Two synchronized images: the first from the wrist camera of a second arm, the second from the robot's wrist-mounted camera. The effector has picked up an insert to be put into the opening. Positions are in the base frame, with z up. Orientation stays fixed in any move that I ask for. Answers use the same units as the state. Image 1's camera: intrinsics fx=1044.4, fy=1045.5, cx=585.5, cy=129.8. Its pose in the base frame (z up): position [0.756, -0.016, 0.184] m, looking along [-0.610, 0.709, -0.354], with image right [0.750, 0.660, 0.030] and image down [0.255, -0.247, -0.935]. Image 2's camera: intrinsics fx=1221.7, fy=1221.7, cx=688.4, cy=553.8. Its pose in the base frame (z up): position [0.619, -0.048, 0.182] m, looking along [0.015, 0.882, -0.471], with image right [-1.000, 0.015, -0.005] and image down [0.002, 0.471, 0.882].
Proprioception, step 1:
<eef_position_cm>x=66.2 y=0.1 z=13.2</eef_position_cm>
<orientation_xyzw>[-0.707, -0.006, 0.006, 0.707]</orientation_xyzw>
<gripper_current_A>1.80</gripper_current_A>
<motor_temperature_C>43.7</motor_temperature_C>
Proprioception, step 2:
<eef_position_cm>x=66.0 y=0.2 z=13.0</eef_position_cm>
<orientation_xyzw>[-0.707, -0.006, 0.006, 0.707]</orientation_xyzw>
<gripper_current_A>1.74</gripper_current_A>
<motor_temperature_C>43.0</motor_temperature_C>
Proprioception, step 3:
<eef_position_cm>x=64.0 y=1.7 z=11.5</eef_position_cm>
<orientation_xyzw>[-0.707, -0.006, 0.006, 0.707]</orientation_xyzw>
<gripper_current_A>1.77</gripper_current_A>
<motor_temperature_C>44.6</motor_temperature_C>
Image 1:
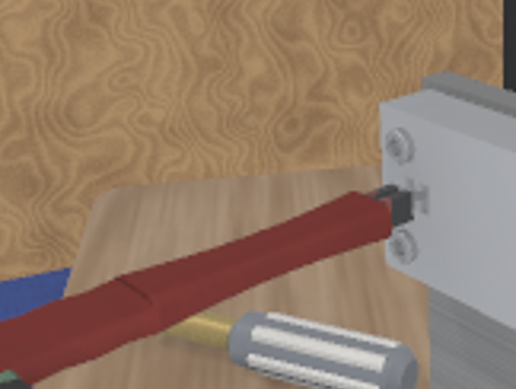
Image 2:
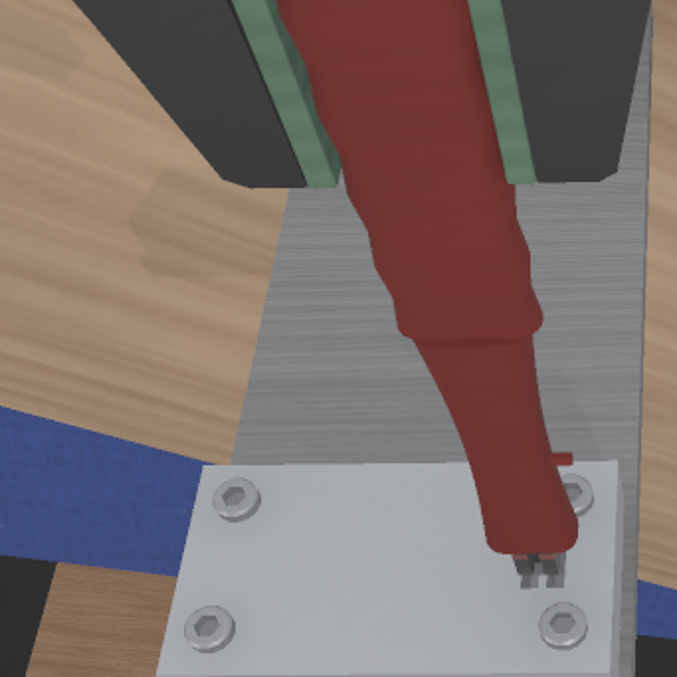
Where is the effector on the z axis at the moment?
11.5 cm
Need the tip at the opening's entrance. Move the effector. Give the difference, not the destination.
x=0.0 y=0.3 z=0.0
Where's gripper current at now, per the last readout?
1.77 A
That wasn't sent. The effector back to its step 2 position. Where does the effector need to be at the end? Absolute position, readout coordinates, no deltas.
x=66.0 y=0.2 z=13.0
